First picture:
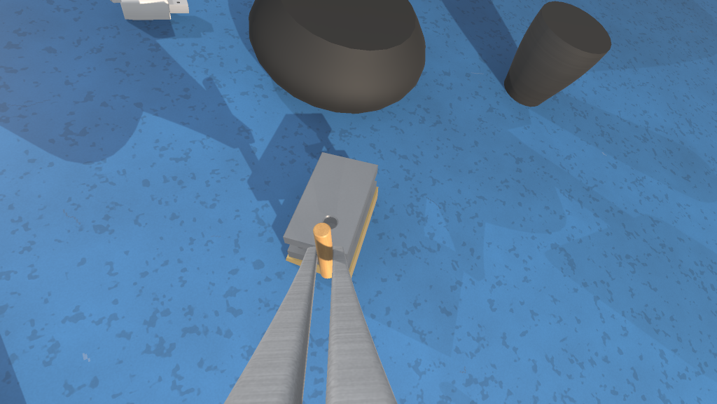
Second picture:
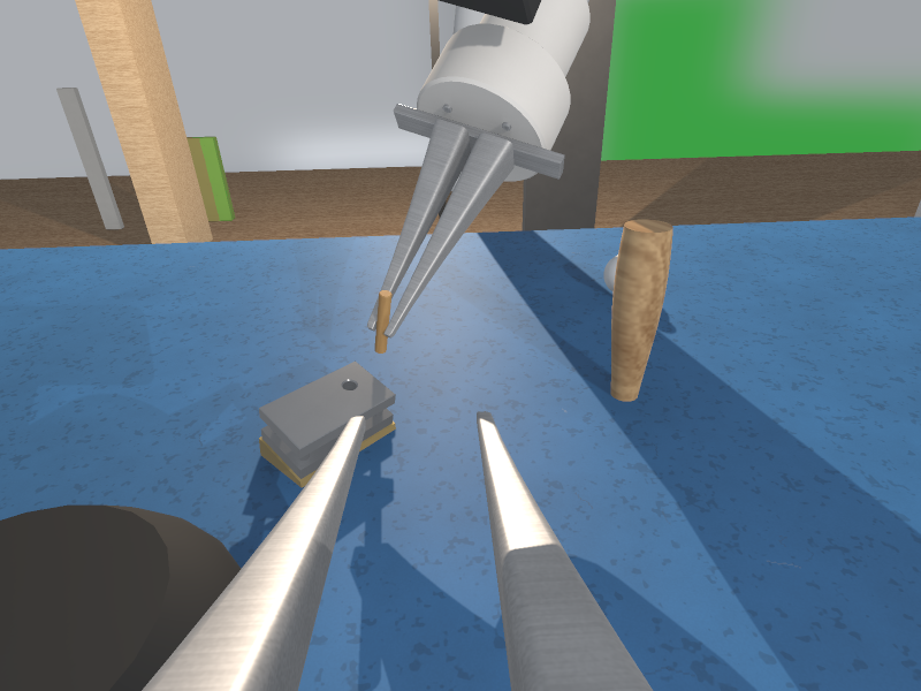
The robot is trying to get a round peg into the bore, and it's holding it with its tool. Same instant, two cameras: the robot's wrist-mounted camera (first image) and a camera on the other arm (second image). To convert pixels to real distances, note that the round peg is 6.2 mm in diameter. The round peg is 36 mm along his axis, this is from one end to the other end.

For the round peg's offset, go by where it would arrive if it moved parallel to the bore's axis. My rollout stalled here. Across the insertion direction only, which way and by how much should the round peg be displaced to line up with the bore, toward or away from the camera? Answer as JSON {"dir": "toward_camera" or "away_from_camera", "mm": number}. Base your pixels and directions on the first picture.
{"dir": "away_from_camera", "mm": 27}

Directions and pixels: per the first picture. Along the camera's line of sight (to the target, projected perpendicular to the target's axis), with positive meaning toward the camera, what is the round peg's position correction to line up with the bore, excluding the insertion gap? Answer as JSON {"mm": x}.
{"mm": -27}

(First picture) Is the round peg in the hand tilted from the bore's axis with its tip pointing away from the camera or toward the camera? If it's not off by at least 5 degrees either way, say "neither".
neither
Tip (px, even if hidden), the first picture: (327, 272)
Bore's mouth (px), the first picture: (330, 222)
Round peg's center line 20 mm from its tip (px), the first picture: (324, 250)
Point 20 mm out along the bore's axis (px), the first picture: (327, 197)
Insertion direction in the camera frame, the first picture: [-0.01, 0.57, 0.82]
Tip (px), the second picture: (380, 350)
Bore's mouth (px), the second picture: (349, 385)
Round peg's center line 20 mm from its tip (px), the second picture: (383, 319)
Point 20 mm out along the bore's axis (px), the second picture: (351, 353)
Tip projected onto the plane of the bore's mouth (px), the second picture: (379, 356)
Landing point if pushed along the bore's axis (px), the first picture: (328, 275)

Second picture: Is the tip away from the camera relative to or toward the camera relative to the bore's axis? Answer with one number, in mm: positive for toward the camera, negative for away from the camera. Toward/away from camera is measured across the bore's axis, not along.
-23
